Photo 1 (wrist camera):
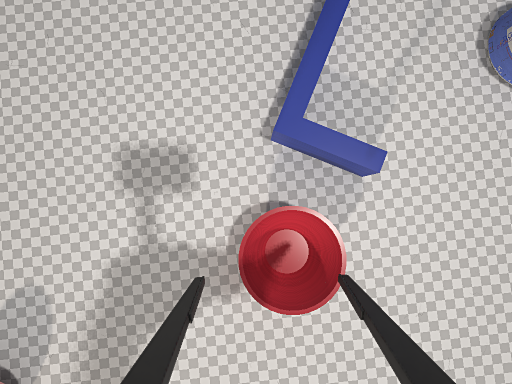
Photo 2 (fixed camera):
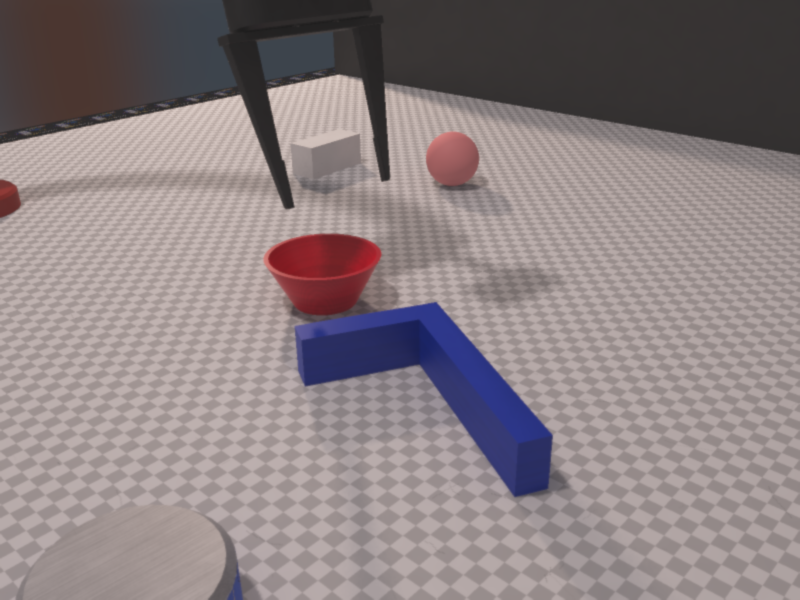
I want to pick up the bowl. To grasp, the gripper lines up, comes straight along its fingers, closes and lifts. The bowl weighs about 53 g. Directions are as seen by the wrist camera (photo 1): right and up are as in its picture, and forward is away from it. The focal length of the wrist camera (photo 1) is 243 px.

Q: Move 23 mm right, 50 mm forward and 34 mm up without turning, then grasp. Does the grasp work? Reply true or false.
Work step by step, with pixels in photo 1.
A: Open fingertips: (245, 217) and (345, 216)
Their height above the table: 32 mm
Way in: clear.
The fingers overlap it by 6 mm from their tips.
They meet a corner or a slope.
That's too steep for friction to hold.
Answer: false
